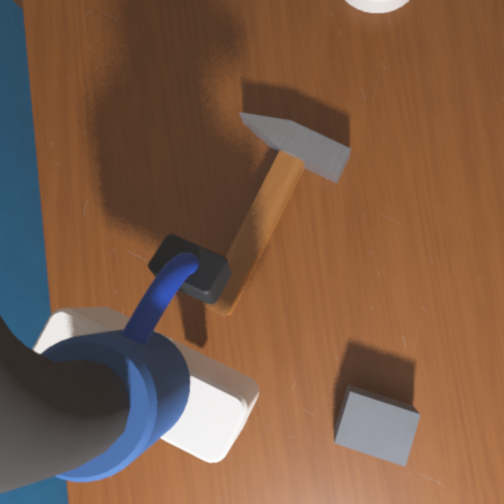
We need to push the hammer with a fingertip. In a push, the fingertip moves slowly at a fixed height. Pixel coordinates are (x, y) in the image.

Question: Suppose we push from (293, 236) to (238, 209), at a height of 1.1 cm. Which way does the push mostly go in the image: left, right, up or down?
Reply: left

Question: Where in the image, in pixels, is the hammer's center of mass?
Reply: (298, 154)

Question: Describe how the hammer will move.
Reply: It slides, and turns clockwise by about 30° (seen from above).
